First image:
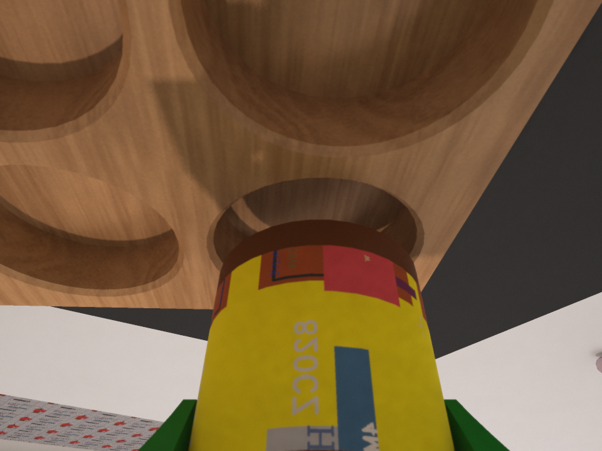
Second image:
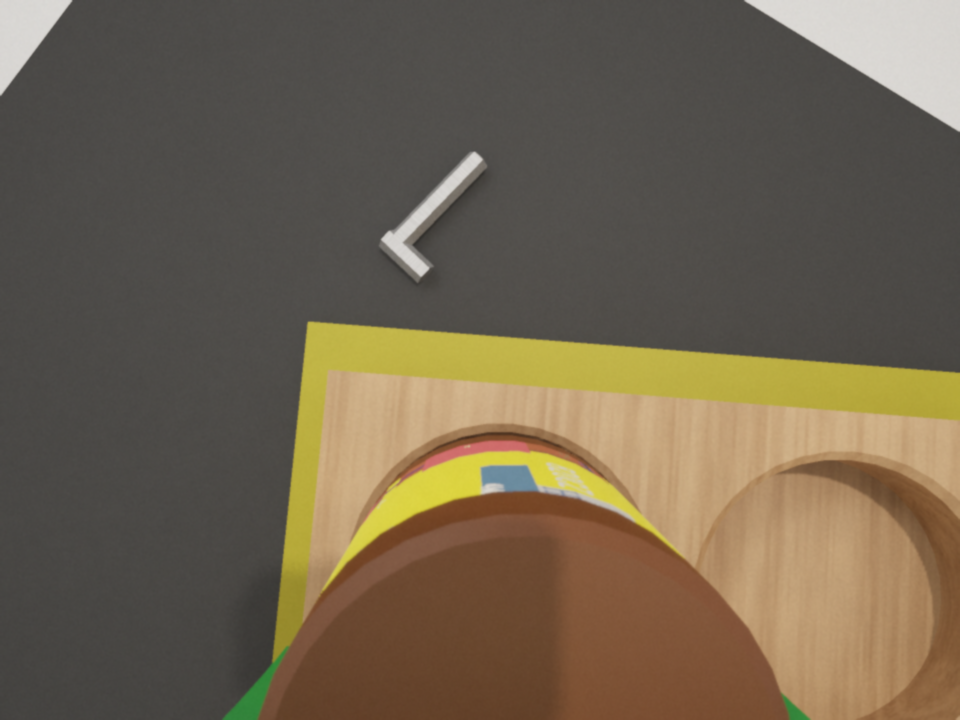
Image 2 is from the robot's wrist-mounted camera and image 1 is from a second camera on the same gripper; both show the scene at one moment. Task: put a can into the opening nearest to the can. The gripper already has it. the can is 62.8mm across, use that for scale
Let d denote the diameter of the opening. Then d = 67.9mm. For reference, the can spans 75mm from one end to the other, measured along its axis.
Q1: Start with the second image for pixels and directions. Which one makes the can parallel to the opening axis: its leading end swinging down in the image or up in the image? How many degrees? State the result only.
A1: Down, 6.6 degrees
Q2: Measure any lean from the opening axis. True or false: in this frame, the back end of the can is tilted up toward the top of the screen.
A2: False
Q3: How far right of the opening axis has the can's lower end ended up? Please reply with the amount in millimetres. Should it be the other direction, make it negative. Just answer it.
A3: 0
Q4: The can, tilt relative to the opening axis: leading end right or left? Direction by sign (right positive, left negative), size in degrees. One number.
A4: -1.8
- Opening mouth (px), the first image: [315, 251]
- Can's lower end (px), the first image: [317, 282]
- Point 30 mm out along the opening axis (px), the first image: [319, 336]
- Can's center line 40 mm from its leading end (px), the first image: [319, 406]
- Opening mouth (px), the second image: [500, 580]
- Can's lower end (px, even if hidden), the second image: [499, 579]
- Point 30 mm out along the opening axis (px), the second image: [502, 613]
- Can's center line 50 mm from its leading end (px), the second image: [512, 690]
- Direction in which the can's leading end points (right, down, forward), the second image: [-0.01, -0.02, 1.00]
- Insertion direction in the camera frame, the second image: [0.02, 0.09, 1.00]
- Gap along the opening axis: 11 mm
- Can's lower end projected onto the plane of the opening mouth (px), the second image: [498, 569]
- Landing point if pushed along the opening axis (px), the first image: [316, 255]
